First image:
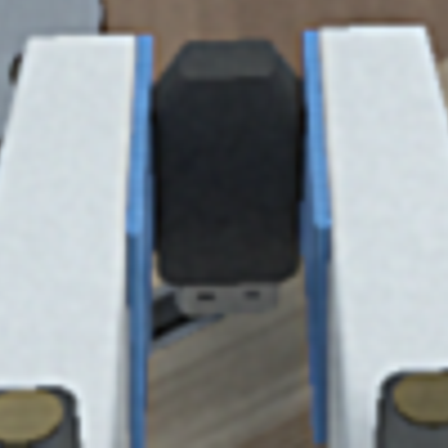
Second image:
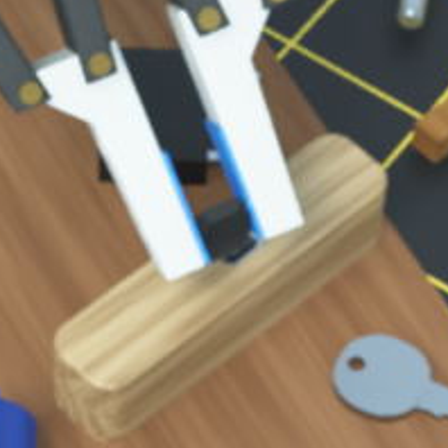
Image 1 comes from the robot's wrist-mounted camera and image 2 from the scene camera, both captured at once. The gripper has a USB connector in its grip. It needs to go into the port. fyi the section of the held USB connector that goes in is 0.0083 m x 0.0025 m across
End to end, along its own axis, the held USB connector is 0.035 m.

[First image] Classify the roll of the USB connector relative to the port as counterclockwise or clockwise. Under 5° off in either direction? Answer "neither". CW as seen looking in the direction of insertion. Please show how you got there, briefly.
Across its tip, its midline runs from (178, 303) to (278, 298)
Matched to the port, that would run from (181, 319) to (275, 283)
So it's rolled about 20° clockwise
So: Clockwise

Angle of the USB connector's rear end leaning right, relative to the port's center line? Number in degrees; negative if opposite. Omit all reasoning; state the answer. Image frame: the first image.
10

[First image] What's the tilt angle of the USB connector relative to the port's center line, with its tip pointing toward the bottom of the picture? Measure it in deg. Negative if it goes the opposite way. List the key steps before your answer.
Tip at (228, 301)
30 mm back along its center line: (227, 97)
If it were straight, that would be at (144, 238)
The difference has a component of 145.1 px toward the top of the picture
At about 14.27 px/mm, that's 145.1 / 14.27 = 10.2 mm
Its rear end leans asin(10.2 / 30) = 20° that way, so its tip points toward the bottom of the picture
So: 20

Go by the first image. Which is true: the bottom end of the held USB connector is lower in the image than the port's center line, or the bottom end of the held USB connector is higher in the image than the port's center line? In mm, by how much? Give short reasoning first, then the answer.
Tip at (228, 301), port at (176, 309)
Gap along the axis ≈ 1.1 mm
Pushed straight in, it lands at (231, 303)
Its miss has a component of 5.3 px toward the top of the picture
Scale that way ≈ 12.9 px/mm
Offset = 5.3 / 12.9 = 0.4 mm
So: 0.4 mm higher

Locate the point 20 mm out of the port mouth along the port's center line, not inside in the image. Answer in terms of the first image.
(118, 270)

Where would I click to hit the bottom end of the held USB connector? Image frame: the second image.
(222, 253)

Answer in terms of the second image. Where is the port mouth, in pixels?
(241, 249)

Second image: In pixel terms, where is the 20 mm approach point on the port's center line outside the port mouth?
(246, 193)

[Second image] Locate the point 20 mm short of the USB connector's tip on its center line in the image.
(221, 229)

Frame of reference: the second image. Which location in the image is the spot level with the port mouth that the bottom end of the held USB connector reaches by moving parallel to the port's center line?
(221, 256)

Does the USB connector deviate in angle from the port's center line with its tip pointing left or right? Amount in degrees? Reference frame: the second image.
1° right

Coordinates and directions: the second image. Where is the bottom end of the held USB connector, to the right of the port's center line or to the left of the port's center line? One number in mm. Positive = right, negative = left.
-4.0
